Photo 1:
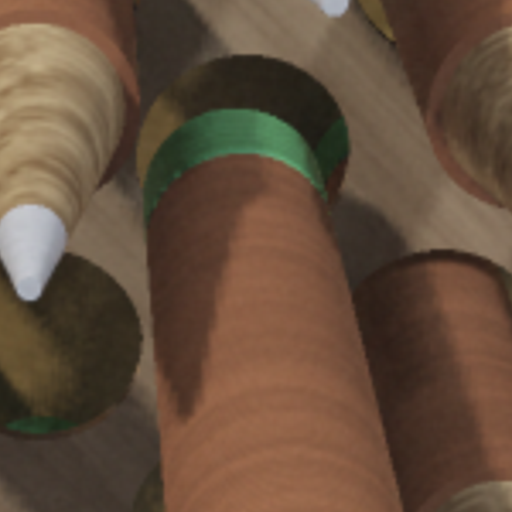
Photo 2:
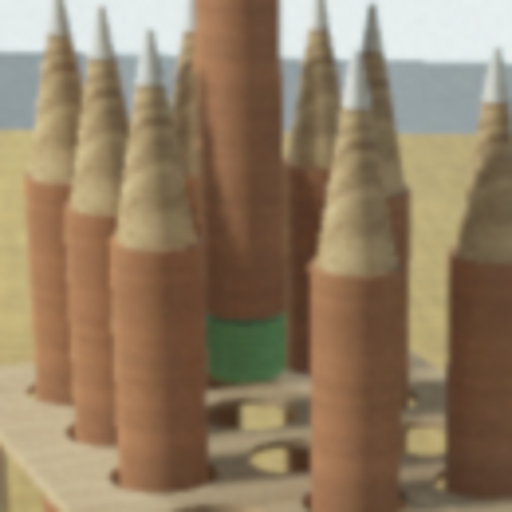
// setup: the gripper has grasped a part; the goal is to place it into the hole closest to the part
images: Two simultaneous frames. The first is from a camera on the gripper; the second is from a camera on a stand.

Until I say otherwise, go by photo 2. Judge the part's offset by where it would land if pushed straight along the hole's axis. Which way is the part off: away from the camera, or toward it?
toward
